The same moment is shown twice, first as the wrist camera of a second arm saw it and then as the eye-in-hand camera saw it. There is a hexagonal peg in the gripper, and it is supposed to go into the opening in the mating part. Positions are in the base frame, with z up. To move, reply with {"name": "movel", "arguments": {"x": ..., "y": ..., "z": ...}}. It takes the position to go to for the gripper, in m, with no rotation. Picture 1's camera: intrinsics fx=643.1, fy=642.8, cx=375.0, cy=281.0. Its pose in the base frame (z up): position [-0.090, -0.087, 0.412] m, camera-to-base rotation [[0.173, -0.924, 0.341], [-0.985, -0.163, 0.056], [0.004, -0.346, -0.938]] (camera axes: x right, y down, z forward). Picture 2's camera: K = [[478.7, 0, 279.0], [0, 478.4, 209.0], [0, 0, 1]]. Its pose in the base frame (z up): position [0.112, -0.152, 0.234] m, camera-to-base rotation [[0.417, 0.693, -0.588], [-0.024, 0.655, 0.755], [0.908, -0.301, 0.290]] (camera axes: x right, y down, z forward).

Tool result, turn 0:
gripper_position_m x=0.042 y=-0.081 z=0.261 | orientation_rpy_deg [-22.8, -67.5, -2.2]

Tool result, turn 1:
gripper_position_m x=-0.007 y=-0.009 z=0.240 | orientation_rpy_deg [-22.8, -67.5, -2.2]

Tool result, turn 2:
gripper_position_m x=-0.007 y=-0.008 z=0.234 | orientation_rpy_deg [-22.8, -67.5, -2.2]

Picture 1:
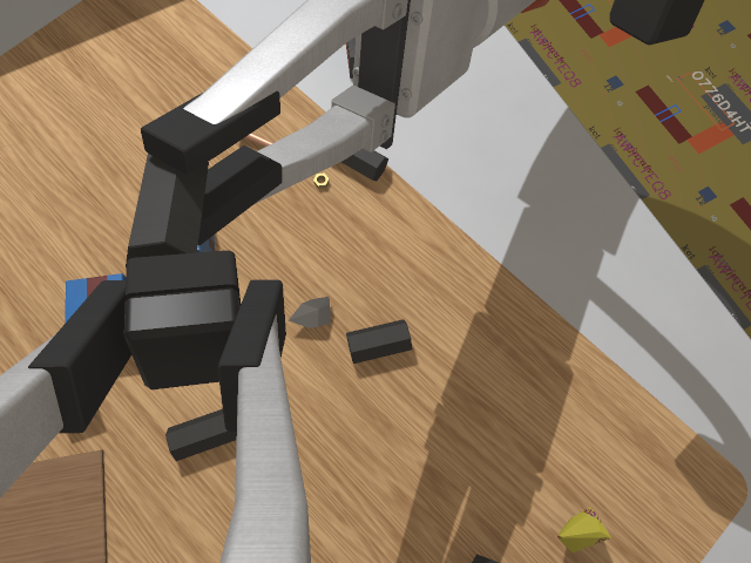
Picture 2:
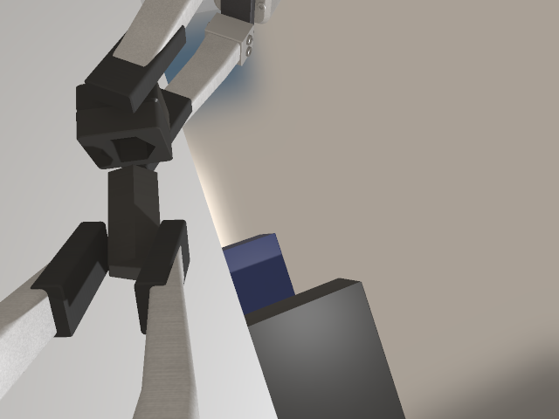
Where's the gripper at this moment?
x=-0.007 y=-0.008 z=0.234
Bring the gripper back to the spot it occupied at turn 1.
{"name": "movel", "arguments": {"x": -0.007, "y": -0.009, "z": 0.240}}
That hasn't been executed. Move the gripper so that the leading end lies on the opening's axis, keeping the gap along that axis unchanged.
{"name": "movel", "arguments": {"x": -0.004, "y": -0.015, "z": 0.233}}
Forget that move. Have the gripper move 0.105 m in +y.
{"name": "movel", "arguments": {"x": -0.007, "y": 0.097, "z": 0.234}}
